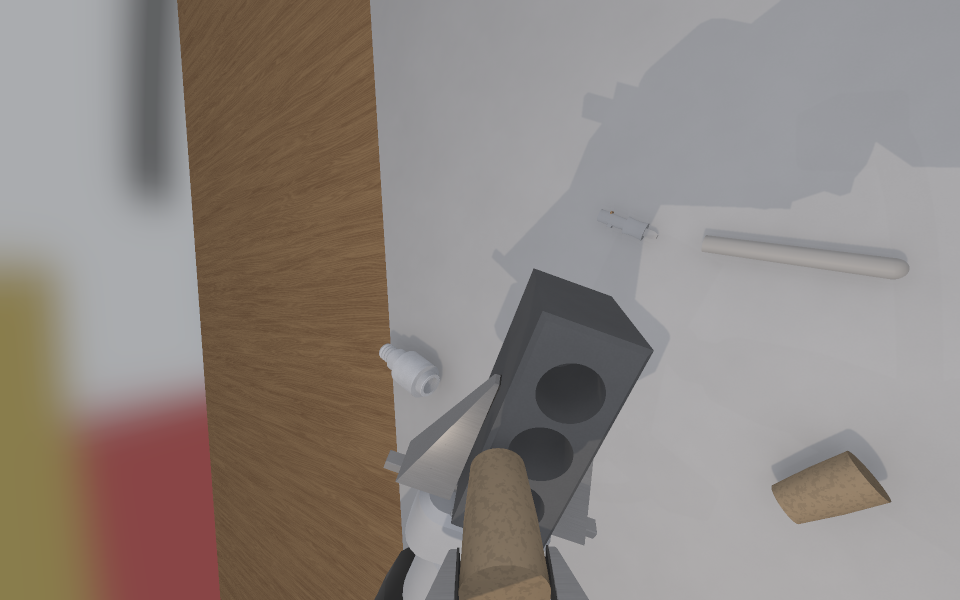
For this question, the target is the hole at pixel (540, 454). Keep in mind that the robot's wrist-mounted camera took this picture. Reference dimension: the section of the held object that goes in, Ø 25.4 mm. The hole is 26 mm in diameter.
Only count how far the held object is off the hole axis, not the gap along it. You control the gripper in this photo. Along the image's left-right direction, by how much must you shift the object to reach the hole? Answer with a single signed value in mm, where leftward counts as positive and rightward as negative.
-17.0 mm
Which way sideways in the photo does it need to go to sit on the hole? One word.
right
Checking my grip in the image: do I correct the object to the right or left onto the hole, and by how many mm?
Right, 17.0 mm
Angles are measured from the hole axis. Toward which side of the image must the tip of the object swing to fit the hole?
Right
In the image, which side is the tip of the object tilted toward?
Left
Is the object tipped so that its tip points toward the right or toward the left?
Its tip points toward the left.
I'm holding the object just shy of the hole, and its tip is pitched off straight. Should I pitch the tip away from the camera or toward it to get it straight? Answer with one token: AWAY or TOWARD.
AWAY
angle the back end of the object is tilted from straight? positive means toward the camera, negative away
-5°
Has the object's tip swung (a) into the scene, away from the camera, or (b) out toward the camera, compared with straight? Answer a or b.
b
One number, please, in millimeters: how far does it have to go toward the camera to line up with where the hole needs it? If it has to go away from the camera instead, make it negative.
+3.6 mm
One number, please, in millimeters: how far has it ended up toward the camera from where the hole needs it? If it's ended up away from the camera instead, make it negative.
-3.6 mm
